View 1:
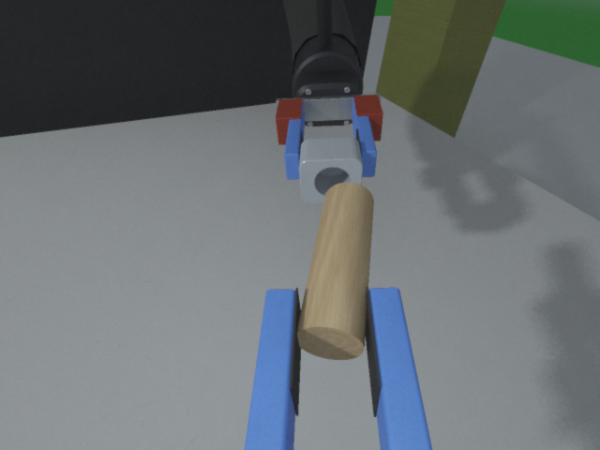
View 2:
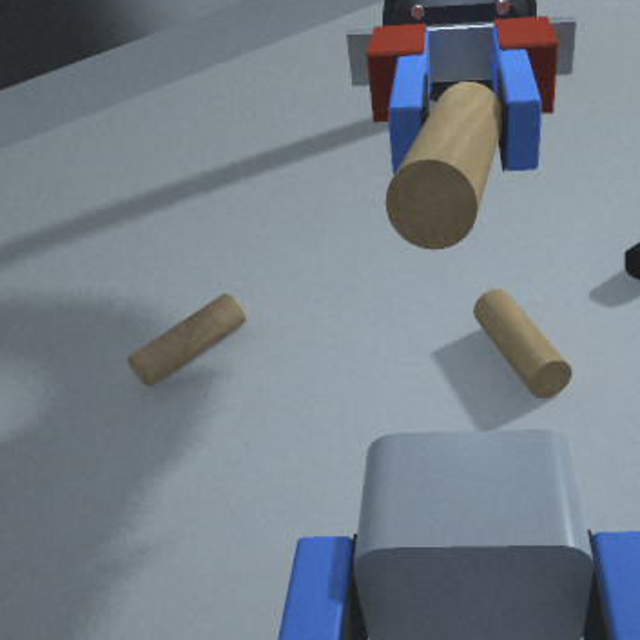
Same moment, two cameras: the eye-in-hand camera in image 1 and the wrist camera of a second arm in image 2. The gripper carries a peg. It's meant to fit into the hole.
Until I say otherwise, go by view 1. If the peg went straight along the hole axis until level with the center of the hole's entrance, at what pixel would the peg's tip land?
[342, 136]
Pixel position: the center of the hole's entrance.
[332, 182]
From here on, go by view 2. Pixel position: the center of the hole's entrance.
[464, 489]
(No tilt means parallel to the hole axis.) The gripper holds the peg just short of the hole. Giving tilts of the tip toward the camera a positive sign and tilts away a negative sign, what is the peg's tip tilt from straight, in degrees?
+3°
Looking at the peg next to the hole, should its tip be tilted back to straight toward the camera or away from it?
Its tip should be tilted back away from the camera.
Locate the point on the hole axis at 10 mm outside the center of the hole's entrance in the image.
[463, 455]
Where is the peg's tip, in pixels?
[431, 206]
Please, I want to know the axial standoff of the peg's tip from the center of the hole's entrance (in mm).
63
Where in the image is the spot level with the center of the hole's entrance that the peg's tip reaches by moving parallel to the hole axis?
[424, 365]
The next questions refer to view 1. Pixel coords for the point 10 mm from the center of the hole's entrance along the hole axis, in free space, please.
[332, 191]
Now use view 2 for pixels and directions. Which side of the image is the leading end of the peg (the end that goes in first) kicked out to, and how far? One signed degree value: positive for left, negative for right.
9°
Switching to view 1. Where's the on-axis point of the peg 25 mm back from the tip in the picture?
[343, 240]
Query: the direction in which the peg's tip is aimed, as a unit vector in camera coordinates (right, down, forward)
[0.18, -0.71, 0.68]
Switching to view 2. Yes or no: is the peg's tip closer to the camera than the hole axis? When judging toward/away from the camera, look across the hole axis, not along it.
yes
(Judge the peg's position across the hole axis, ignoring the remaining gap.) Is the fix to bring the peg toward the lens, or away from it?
Away from the lens, 33 mm.
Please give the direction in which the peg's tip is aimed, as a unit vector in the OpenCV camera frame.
[-0.19, 0.62, -0.76]
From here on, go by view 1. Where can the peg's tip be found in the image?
[348, 201]
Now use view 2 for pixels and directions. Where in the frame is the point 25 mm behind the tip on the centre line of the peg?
[446, 170]
